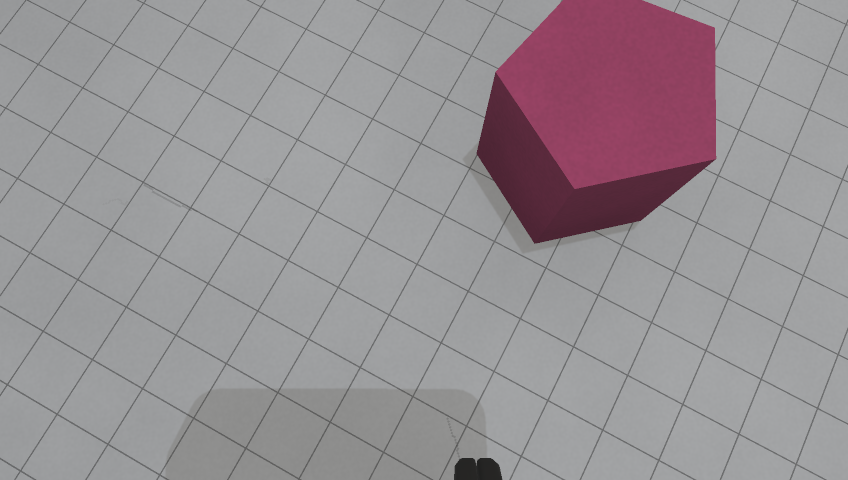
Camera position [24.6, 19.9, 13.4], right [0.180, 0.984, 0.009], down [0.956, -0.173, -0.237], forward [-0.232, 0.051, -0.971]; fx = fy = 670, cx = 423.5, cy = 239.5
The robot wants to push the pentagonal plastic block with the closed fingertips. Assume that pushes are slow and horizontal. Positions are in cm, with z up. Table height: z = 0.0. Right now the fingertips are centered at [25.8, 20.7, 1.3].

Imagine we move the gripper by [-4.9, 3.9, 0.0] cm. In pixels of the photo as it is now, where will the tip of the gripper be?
[626, 163]

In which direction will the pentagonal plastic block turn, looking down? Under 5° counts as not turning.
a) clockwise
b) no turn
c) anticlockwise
c

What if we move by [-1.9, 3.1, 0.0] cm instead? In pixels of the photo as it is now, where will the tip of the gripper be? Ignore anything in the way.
[625, 327]

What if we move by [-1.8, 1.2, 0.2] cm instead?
[525, 350]

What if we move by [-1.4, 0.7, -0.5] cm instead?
[492, 379]

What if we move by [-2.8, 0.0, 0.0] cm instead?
[445, 309]
